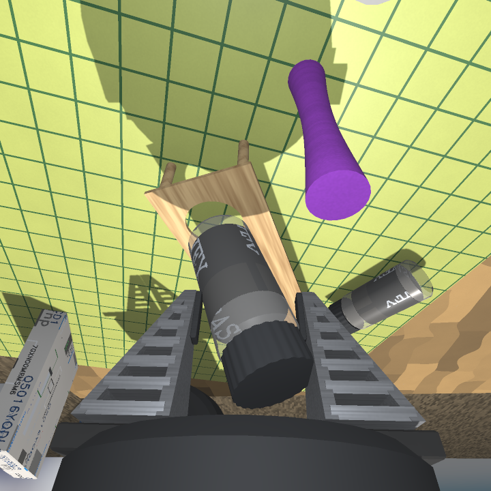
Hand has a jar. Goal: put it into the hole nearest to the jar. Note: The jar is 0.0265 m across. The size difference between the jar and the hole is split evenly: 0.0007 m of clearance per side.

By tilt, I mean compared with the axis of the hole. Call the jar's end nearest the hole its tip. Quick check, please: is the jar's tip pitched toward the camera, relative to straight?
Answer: No
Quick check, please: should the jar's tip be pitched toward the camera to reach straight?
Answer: Yes
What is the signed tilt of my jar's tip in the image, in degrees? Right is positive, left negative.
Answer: -17°
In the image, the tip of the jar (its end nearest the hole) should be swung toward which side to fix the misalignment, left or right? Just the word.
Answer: right
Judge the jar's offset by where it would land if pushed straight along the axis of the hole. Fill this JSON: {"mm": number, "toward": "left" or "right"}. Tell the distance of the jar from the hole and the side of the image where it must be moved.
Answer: {"mm": 3, "toward": "left"}
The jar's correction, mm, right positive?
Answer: -3 mm
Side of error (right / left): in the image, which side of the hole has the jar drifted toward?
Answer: Right
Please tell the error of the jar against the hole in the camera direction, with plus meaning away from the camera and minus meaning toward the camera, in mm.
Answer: -9 mm
